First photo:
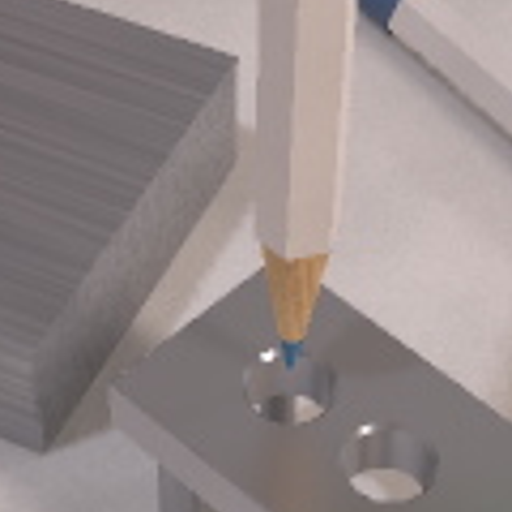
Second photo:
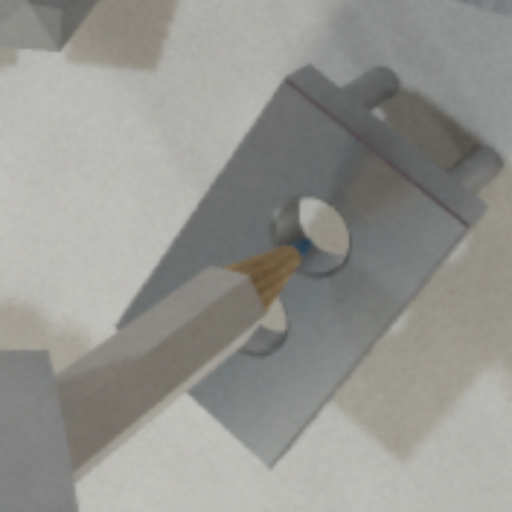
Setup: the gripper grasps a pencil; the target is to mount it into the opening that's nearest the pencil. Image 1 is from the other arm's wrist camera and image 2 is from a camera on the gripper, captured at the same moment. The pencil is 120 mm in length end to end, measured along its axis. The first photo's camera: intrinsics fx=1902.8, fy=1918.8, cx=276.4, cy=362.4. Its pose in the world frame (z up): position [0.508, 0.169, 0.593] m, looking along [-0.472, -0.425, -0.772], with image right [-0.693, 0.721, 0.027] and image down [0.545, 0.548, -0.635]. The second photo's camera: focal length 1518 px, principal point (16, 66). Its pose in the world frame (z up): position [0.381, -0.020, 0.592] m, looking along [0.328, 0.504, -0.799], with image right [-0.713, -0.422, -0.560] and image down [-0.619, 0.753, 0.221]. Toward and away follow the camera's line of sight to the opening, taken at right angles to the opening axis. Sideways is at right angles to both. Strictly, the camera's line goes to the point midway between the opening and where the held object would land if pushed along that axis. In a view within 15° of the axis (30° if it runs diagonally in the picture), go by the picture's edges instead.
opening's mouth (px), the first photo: (290, 385)
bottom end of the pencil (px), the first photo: (289, 365)
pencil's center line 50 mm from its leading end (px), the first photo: (307, 27)
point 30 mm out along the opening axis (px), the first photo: (299, 202)
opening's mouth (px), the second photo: (310, 236)
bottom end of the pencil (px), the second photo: (308, 242)
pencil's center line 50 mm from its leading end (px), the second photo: (104, 399)
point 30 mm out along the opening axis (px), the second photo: (200, 320)
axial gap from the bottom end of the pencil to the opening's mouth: 3 mm
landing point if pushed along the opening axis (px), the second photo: (316, 235)
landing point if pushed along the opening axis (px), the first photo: (289, 378)
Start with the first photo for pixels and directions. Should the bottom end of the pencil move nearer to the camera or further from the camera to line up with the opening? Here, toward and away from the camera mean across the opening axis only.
nearer
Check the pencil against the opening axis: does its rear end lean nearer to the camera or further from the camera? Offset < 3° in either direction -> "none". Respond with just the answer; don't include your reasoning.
none
